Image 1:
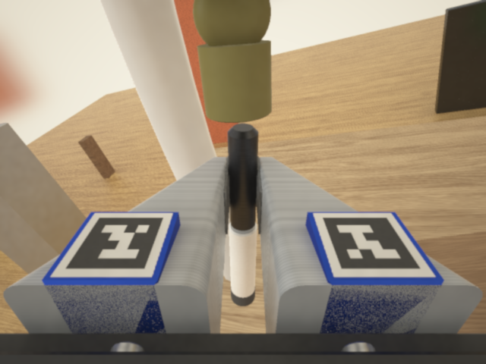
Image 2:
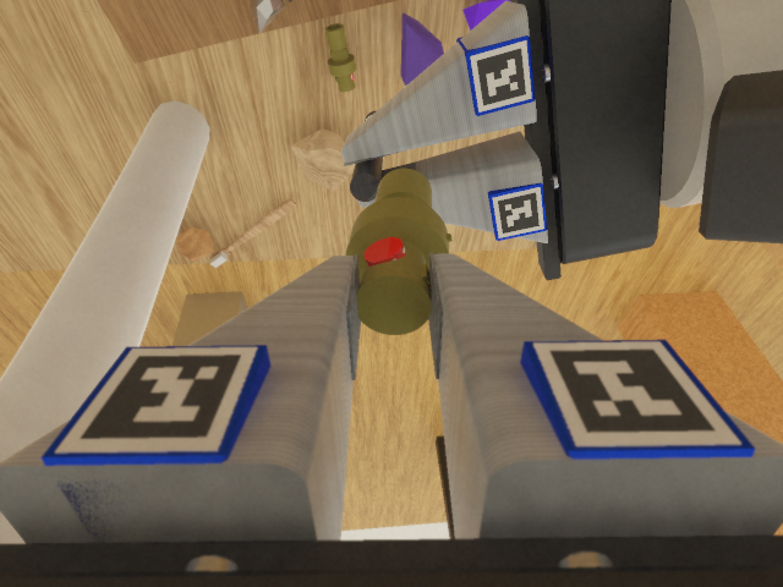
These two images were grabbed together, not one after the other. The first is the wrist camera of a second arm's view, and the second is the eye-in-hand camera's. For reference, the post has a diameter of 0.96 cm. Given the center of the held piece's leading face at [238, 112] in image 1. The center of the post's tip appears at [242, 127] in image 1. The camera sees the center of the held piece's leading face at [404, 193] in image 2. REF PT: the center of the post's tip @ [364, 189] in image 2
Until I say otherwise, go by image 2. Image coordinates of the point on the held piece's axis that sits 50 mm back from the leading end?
[393, 300]
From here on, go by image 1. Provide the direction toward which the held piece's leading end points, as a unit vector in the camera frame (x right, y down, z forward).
[0.06, 0.86, 0.50]
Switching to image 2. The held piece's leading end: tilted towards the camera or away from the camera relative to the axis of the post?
Towards
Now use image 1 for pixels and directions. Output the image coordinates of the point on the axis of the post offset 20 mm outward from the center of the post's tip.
[242, 56]
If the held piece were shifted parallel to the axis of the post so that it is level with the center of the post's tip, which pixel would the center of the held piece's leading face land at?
[239, 146]
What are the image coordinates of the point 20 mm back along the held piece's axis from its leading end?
[232, 19]
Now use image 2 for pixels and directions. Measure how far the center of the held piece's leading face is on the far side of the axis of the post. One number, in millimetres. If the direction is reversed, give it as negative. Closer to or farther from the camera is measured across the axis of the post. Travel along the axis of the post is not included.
-3.5
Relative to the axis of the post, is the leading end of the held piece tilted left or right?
Right
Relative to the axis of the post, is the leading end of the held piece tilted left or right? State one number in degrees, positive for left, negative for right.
-3
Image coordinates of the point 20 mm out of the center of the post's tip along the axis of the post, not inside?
[359, 216]
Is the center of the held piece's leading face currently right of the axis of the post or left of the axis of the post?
Right
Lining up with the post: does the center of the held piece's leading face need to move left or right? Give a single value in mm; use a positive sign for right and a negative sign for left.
-12.3
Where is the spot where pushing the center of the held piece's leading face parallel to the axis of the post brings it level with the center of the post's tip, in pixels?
[404, 182]
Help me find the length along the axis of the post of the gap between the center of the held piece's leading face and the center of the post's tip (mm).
9.3 mm
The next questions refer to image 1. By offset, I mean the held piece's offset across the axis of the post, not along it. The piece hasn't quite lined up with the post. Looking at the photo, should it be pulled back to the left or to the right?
It should be pulled back to the right.
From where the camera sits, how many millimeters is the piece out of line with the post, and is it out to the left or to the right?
1.1 mm, to the left
